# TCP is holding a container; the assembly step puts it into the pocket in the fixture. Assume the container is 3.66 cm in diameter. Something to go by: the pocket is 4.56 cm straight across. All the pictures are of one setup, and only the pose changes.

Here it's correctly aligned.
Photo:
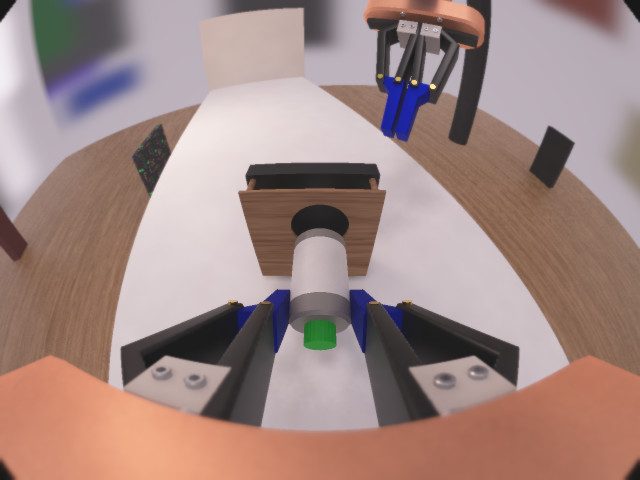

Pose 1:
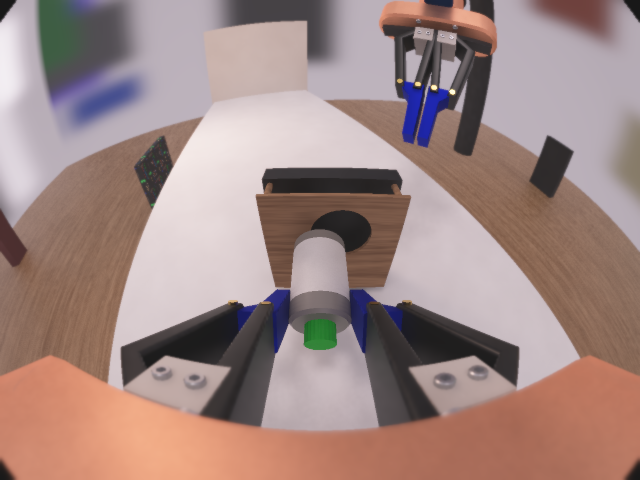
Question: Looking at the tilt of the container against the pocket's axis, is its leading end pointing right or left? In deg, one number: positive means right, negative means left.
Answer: 0
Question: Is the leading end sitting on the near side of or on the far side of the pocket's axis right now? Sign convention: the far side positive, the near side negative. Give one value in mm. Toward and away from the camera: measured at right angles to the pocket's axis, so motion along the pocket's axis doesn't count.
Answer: 4.3
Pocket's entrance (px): (341, 234)
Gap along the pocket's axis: 6.0 mm

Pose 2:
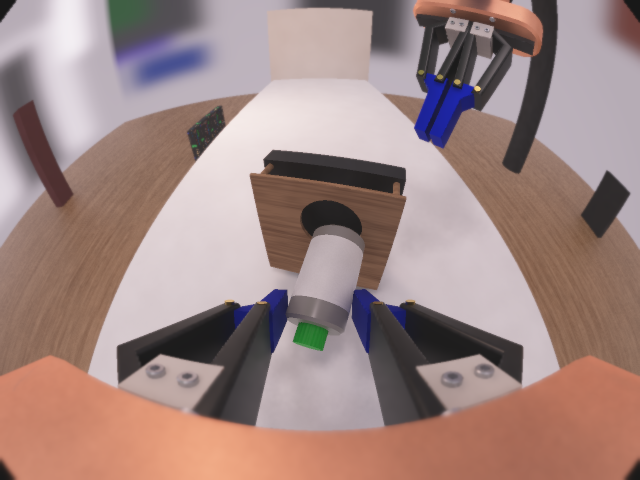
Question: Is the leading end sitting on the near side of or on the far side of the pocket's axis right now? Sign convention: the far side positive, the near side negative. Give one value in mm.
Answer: 1.5
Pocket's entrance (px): (330, 226)
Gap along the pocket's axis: 7.8 mm

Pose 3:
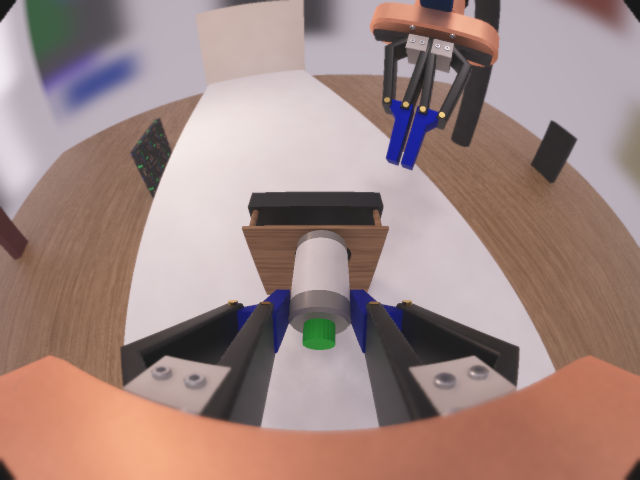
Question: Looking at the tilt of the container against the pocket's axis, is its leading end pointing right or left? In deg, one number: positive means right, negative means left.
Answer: 1
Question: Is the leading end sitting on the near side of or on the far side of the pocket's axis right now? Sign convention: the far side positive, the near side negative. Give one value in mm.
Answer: -16.8
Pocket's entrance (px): (323, 257)
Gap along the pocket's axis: 2.0 mm

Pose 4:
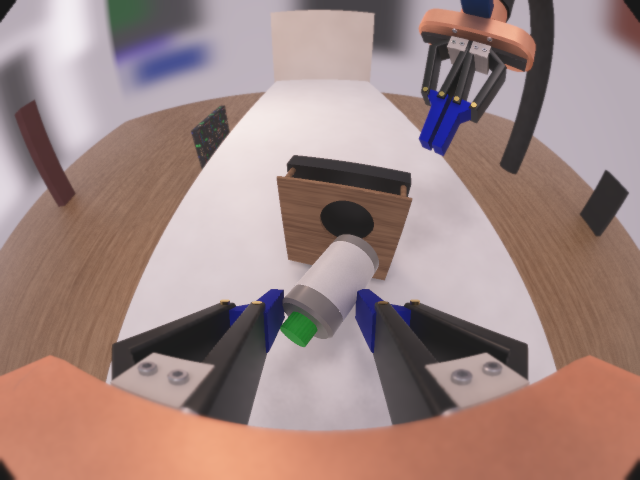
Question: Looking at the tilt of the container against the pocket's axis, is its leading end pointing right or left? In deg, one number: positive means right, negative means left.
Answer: 19
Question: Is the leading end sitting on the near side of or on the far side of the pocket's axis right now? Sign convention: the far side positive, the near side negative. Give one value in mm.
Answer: -4.3
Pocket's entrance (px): (346, 223)
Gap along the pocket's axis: 32.9 mm

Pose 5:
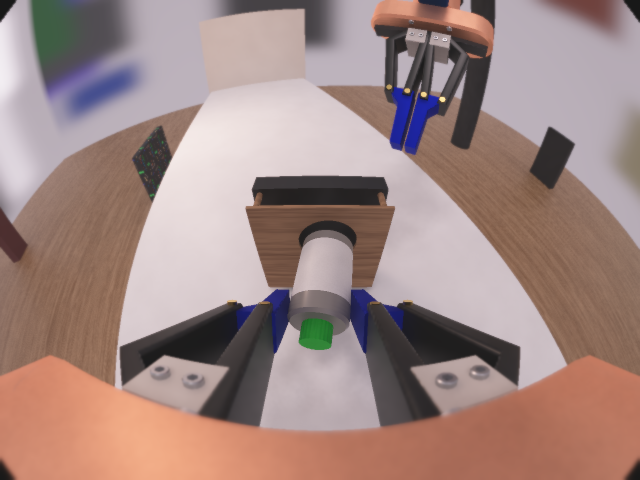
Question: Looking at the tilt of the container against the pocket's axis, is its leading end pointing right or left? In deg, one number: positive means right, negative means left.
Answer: 7
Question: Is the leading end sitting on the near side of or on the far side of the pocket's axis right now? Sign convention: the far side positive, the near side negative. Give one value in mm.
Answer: -5.1
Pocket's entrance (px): (327, 242)
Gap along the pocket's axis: 9.1 mm

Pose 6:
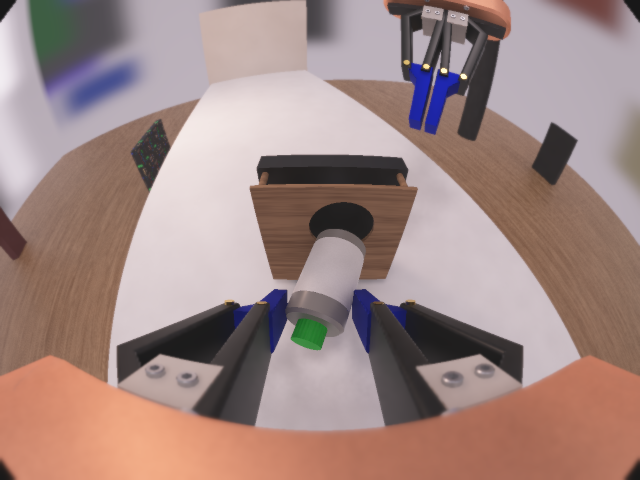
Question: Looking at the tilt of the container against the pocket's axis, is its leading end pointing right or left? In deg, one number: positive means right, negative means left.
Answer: 18
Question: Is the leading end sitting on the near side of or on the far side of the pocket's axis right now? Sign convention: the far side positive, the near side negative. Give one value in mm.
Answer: 12.7
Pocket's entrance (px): (341, 227)
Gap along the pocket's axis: 5.2 mm
